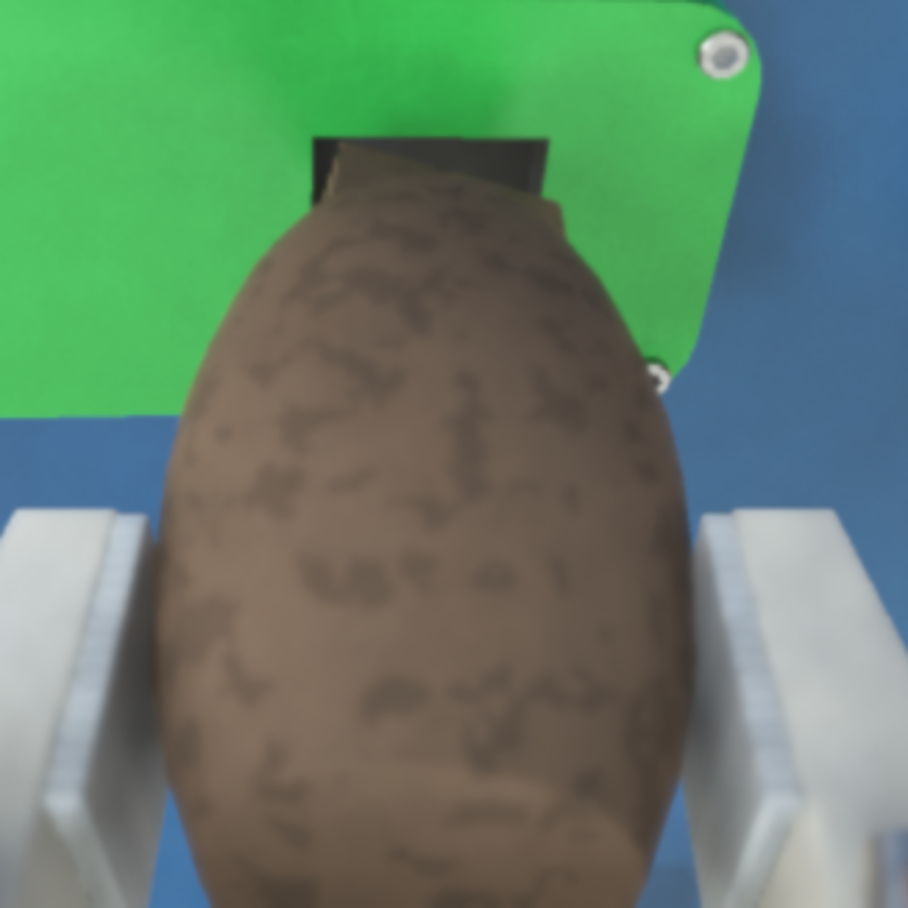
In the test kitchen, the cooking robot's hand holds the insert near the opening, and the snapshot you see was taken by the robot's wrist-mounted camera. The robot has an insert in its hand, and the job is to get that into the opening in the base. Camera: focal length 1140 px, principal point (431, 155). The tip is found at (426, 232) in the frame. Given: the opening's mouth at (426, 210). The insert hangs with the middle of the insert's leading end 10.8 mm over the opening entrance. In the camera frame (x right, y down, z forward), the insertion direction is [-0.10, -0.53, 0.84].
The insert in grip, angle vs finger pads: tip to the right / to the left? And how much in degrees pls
0°

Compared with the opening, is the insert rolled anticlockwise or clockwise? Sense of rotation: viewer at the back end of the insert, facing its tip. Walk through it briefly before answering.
Across its tip, its midline runs from (324, 204) to (525, 259)
Matched to the opening, that would run from (321, 226) to (532, 238)
So it's rolled about 14° clockwise
Final answer: clockwise

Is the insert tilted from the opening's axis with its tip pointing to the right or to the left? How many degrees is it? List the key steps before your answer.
Tip at (426, 232)
50 mm back along its center line: (424, 674)
If it were straight, that would be at (501, 683)
The difference has a component of 74.7 px to the left
At about 15.51 px/mm, that's 74.7 / 15.51 = 4.8 mm
Its back end leans asin(4.8 / 50) = 6° that way, so its tip points to the right
Final answer: right, 6°

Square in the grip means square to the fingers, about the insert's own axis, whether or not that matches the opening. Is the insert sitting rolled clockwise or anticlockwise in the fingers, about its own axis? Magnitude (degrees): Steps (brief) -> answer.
Across its tip, its midline runs from (324, 204) to (525, 259)
Square in the fingers, that would run from (321, 232) to (532, 232)
So it's rolled about 18° clockwise
Final answer: clockwise, 18°

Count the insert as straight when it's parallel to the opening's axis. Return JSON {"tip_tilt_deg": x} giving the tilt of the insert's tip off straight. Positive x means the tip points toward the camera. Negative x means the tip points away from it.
{"tip_tilt_deg": -2}

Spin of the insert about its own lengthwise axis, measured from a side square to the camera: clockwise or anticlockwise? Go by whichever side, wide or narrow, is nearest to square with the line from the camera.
clockwise

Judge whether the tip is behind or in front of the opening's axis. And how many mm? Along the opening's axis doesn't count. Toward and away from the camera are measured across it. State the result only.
in front, 5.0 mm

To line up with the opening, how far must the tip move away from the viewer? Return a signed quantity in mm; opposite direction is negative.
5.0
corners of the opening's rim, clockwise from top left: (312, 135), (550, 137), (529, 278), (309, 279)
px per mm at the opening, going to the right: 8.9
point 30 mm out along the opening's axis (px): (458, 400)
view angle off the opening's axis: 35°
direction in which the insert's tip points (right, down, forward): [0.00, -0.51, 0.86]
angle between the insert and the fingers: 6°
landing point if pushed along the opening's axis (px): (417, 174)
